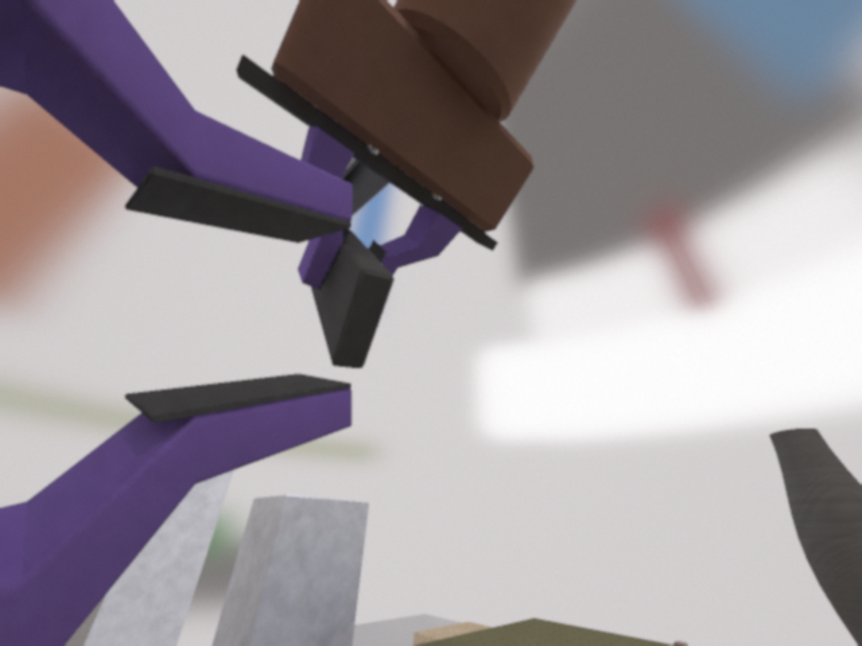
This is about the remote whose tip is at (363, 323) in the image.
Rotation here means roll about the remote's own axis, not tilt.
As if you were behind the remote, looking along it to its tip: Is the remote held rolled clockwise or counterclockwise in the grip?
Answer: Clockwise
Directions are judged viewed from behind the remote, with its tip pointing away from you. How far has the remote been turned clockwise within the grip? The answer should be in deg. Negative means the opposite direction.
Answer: 11
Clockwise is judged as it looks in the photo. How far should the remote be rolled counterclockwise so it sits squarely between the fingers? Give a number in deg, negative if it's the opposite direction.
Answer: -11
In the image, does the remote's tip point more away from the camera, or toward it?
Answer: Toward
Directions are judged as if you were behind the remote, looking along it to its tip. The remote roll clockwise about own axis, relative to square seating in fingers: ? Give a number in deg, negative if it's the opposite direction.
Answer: 11
